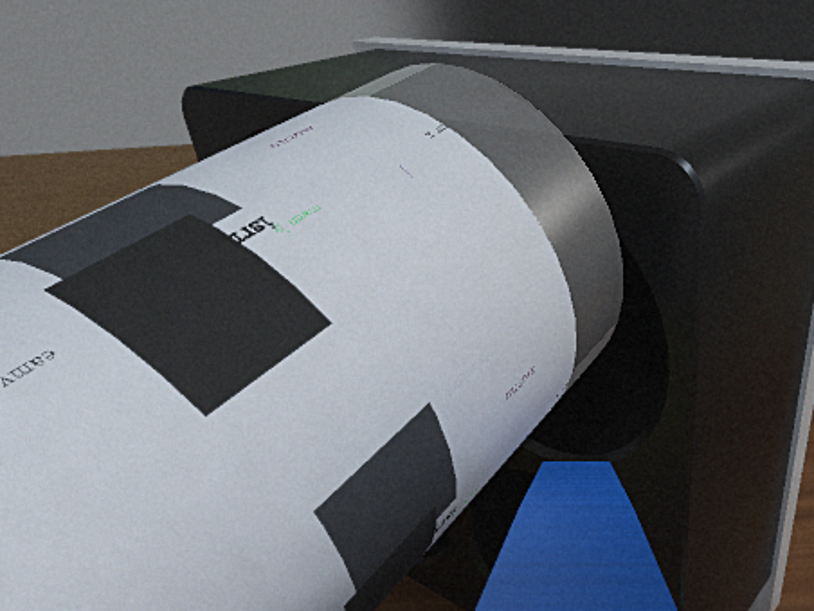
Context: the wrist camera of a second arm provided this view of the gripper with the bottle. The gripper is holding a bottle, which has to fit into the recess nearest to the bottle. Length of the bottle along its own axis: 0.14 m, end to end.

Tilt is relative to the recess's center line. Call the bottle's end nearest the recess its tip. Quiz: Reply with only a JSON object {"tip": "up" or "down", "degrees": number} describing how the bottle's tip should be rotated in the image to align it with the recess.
{"tip": "down", "degrees": 9}

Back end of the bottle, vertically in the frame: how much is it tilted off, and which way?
9°, down

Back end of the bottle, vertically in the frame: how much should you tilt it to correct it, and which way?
9°, up

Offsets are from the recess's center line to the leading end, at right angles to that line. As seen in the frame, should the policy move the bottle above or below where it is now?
Below

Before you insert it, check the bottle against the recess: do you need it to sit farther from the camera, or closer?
Farther

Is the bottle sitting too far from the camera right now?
No

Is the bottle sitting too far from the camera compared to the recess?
No
